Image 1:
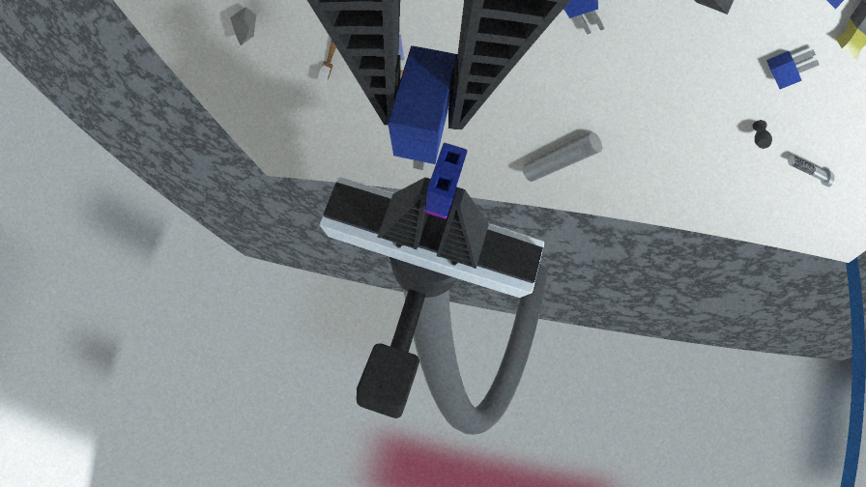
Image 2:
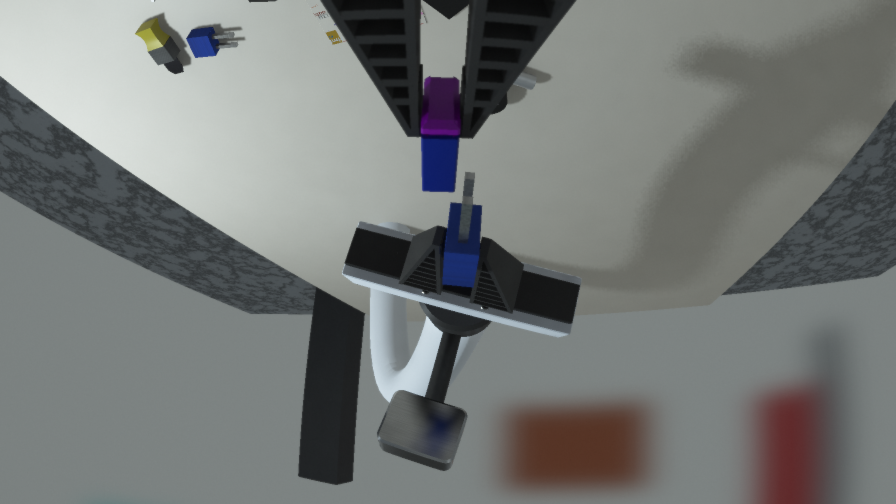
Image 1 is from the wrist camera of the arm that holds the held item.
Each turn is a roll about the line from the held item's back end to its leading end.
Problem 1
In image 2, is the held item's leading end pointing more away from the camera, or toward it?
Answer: toward

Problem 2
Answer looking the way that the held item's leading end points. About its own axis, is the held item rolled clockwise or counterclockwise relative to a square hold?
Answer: clockwise

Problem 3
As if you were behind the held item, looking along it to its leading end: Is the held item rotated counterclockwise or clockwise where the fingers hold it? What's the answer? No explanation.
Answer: clockwise
